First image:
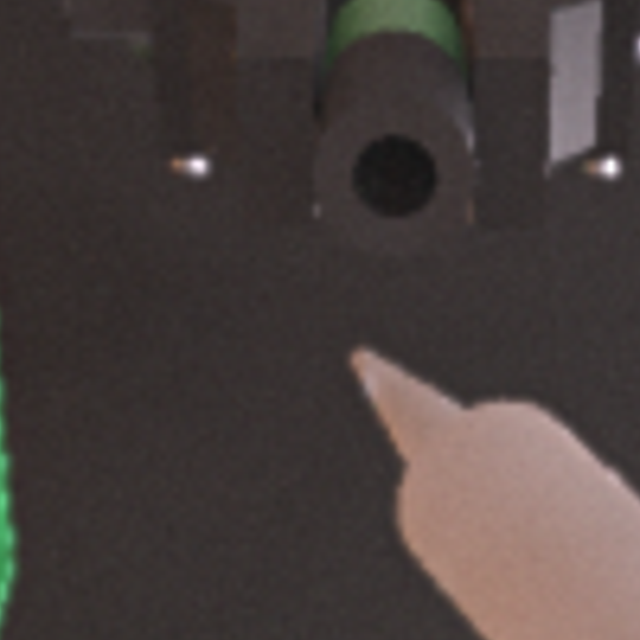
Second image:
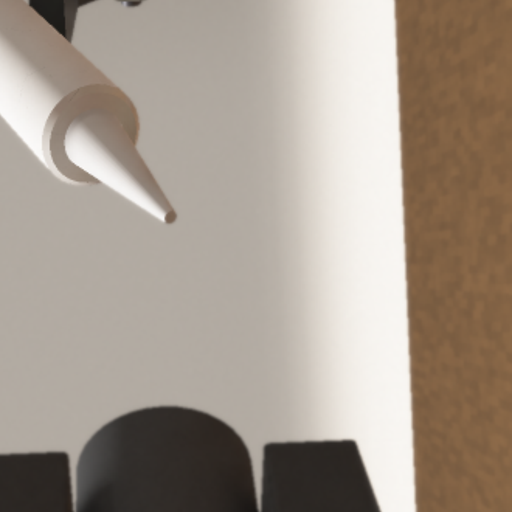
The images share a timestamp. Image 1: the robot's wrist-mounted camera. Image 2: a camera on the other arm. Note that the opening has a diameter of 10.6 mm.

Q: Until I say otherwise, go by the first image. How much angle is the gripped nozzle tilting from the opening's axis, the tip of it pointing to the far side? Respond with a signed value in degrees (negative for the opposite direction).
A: -1

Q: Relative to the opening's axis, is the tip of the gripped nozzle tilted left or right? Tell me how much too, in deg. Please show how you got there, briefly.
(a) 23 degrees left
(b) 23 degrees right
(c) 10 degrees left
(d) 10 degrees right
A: Tip at x=361, y=358
50 mm back along its center line: x=585, y=594
If it were straight, that would be at x=353, y=604
The difference has a component of 234.3 px right
At about 12.17 px/mm, that's 234.3 / 12.17 = 19.3 mm
Its back end leans asin(19.3 / 50) = 23° that way, so its tip points left
Answer: a

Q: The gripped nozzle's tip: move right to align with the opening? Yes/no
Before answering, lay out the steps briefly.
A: Tip at x=361, y=358, opening at x=394, y=177
Gap along the axis ≈ 56.9 mm
Pushed straight in, it lands at x=367, y=176
Its miss has a component of 27.3 px left
Scale that way ≈ 8.05 px/mm
Offset = 27.3 / 8.05 = 3.4 mm
Answer: yes
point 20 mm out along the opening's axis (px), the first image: x=394, y=233
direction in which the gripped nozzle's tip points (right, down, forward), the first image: [-0.41, -0.54, 0.74]
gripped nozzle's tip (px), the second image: x=170, y=217
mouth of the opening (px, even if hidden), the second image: x=164, y=474
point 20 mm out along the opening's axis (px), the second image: x=157, y=369
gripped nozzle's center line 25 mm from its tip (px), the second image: x=104, y=149
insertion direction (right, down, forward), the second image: [0.02, 0.68, -0.74]
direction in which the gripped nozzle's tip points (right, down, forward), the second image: [0.40, 0.59, -0.70]
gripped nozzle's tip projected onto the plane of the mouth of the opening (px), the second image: x=193, y=473

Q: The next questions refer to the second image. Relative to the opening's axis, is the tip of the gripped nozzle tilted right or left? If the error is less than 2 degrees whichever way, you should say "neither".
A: right
